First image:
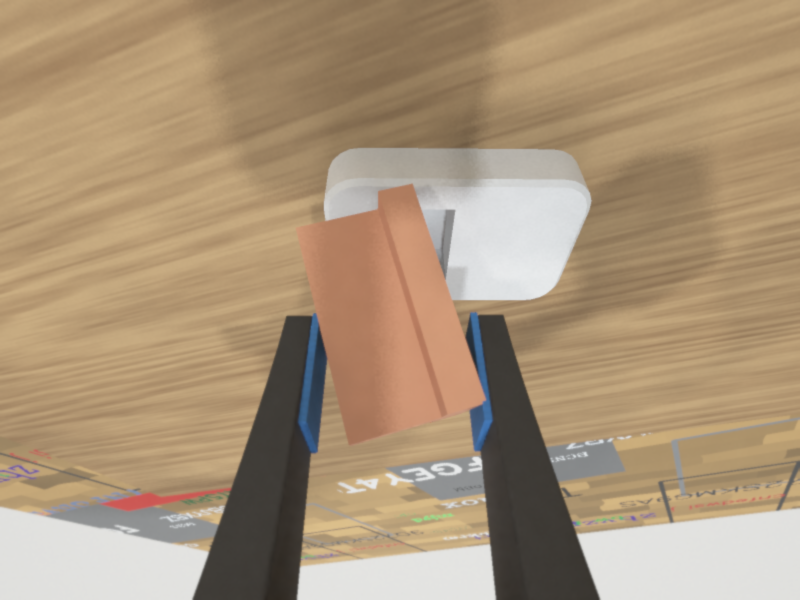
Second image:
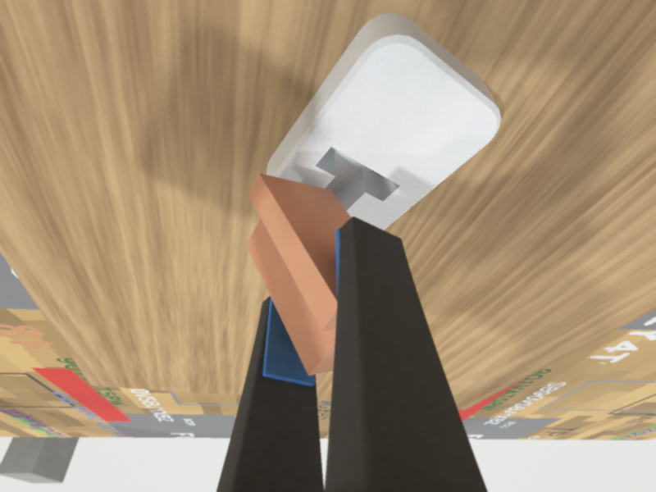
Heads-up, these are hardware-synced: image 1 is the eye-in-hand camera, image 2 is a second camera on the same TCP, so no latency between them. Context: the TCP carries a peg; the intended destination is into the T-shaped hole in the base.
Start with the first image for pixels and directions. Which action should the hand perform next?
Tilt the peg's rear end 17° left and 20° toward the camera, pivoting on its tip. Shift the peg 12 mm right and 16 mm away from the camera. Then push it straight in.
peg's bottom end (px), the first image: (354, 226)
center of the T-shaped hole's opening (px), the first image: (401, 247)
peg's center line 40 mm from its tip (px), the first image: (401, 390)
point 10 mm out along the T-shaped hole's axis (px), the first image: (401, 274)
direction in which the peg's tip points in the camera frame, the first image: [-0.28, -0.92, 0.28]
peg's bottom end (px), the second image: (278, 215)
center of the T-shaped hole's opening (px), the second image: (341, 194)
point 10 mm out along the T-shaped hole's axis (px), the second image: (342, 216)
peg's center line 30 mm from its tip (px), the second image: (319, 286)
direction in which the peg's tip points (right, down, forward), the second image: [-0.45, -0.68, 0.58]
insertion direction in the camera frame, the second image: [-0.02, -0.78, 0.62]
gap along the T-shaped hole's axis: 10 mm
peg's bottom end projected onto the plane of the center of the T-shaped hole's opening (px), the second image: (280, 194)
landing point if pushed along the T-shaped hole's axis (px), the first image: (356, 199)
